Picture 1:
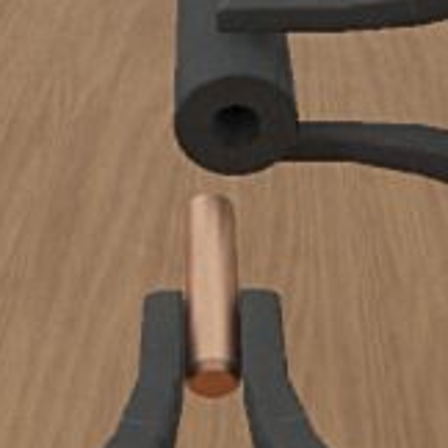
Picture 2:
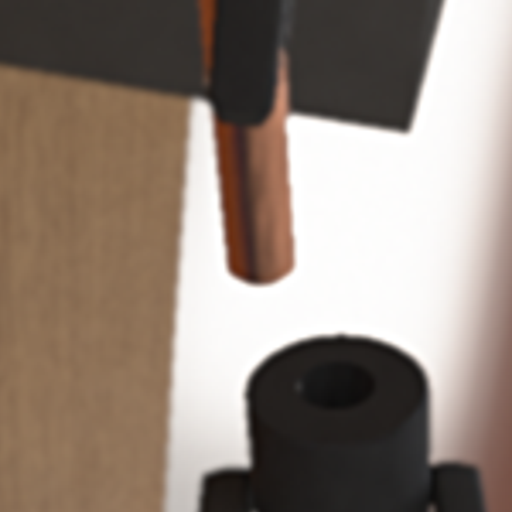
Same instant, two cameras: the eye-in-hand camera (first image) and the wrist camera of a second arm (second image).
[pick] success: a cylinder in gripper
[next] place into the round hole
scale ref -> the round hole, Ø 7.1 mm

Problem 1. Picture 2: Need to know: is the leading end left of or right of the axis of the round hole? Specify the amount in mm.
Left, 6.1 mm

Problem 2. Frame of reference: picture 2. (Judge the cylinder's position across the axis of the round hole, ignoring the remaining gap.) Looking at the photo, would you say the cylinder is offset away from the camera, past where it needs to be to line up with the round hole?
Yes

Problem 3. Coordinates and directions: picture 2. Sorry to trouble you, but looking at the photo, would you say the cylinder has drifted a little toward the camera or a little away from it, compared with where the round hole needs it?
away
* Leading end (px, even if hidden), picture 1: (210, 209)
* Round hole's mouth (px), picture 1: (236, 126)
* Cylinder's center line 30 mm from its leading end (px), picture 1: (213, 368)
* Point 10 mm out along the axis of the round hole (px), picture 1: (238, 168)
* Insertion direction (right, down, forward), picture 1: [0.01, -0.42, 0.91]
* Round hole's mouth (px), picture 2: (336, 385)
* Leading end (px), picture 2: (262, 273)
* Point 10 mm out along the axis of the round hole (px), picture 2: (332, 295)
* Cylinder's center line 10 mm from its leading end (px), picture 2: (254, 177)
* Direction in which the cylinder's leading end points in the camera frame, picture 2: [0.05, 0.90, 0.44]
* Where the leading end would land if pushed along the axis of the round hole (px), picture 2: (268, 359)
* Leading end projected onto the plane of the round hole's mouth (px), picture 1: (209, 166)
